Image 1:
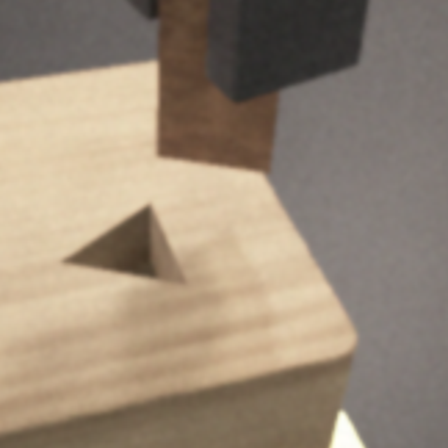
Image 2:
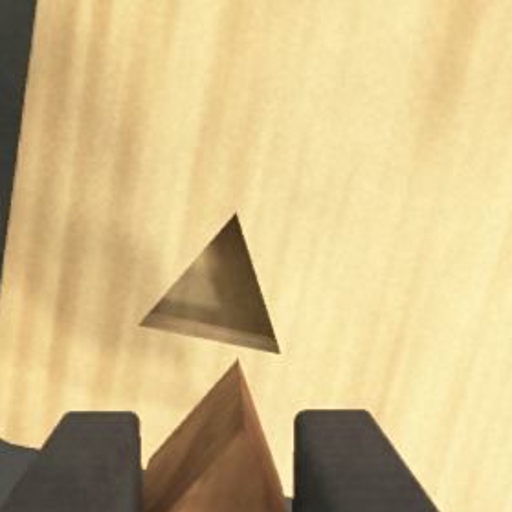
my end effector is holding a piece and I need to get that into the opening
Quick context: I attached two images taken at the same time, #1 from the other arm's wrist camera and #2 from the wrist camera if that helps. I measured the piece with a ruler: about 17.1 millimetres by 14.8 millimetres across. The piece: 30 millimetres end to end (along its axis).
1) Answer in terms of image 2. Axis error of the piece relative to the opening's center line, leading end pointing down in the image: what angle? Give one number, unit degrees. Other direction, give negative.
0.0
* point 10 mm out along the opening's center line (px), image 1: [132, 198]
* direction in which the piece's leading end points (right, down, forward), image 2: [0.00, -0.29, 0.96]
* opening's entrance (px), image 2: [218, 298]
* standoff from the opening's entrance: 13.9 mm
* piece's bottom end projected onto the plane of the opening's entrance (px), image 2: [222, 404]
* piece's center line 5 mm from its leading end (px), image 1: [220, 121]
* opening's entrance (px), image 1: [132, 248]
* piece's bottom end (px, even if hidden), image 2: [222, 433]
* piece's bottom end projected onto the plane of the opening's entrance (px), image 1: [213, 218]
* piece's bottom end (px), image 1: [218, 148]
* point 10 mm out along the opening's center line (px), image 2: [218, 309]

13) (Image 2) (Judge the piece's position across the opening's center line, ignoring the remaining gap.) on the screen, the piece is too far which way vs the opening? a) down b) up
a

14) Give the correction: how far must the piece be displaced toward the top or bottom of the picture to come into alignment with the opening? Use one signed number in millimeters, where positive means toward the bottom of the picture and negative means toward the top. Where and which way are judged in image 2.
-14.8 mm
